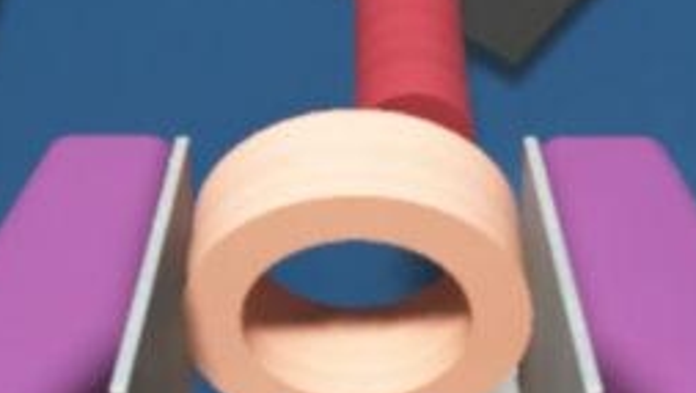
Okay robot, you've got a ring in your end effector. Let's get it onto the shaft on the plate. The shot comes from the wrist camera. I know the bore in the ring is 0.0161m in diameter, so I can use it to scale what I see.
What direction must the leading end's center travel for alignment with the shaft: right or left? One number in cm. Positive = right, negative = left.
0.4

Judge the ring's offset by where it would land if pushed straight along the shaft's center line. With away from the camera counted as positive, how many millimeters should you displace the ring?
-8 mm

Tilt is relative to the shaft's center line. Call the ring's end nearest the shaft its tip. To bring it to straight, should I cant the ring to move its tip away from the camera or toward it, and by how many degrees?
Tip away from the camera, 2°

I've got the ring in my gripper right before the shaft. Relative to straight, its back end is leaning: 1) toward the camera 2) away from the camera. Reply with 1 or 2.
2

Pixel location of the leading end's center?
(356, 231)

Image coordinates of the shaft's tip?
(414, 140)

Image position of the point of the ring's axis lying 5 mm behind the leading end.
(356, 284)

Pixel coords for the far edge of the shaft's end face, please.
(414, 186)

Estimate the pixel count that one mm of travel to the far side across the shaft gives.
10.8

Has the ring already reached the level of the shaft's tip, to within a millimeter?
yes

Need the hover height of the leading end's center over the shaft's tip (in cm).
0.1 cm

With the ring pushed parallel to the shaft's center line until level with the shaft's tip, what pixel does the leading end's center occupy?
(356, 226)

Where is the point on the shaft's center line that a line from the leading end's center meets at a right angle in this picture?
(414, 146)

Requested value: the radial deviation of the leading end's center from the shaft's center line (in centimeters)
0.9 cm
